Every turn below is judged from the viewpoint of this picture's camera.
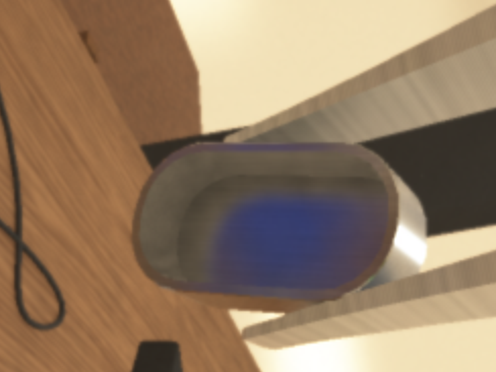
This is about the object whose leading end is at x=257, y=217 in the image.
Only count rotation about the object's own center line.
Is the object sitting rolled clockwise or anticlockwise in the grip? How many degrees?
18° clockwise
